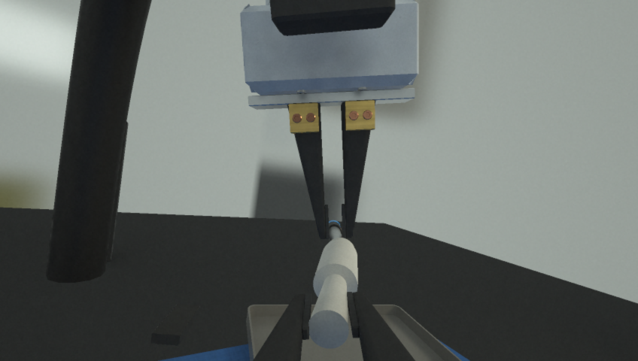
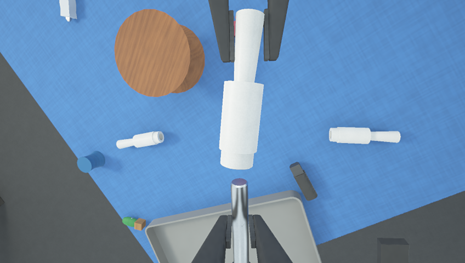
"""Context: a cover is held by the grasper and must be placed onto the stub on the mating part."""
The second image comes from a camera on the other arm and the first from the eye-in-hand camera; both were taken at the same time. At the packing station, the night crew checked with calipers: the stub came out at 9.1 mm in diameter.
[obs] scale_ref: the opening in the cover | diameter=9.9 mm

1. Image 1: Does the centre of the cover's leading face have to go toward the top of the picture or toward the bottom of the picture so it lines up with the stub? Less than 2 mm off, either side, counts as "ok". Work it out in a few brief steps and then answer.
Leading end at (340, 251), stub at (337, 245)
Gap along the axis ≈ 9.1 mm
Pushed straight on, it lands at (339, 248)
Its miss has a component of 2.4 px toward the bottom of the picture
Scale that way ≈ 1.7 px/mm
Offset = 2.4 / 1.7 = 1.4 mm
Answer: ok
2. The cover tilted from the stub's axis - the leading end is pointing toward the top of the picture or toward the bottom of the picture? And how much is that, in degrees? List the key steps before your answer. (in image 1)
Leading end at (340, 251)
50 mm back along its center line: (333, 296)
If it were straight, that would be at (347, 279)
The difference has a component of 17.7 px toward the bottom of the picture
At about 2.58 px/mm, that's 17.7 / 2.58 = 6.9 mm
Its back end leans asin(6.9 / 50) = 8° that way, so its leading end points toward the top of the picture
Answer: Up, 8°
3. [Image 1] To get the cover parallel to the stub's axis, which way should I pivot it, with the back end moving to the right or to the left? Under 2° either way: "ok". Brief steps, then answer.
Leading end at (340, 251)
50 mm back along its center line: (333, 296)
If it were straight, that would be at (347, 279)
The difference has a component of 14.1 px to the left
At about 2.56 px/mm, that's 14.1 / 2.56 = 5.5 mm
Its back end leans asin(5.5 / 50) = 6° that way, so its leading end points to the right
Answer: Right
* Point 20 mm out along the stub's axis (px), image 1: (339, 253)
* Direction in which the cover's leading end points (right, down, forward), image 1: [0.13, -0.11, 0.99]
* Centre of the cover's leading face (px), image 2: (236, 164)
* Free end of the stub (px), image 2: (239, 181)
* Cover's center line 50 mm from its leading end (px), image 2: (245, 62)
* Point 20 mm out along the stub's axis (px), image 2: (238, 145)
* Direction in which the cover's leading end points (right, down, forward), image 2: [-0.09, 0.99, 0.15]
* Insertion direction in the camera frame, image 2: [0.03, 0.96, 0.28]
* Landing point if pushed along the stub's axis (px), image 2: (237, 180)
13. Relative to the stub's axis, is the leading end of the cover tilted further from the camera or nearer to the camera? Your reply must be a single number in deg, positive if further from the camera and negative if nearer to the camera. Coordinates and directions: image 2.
-8
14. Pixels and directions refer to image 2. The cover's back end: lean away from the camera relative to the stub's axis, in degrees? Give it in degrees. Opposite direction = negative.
8
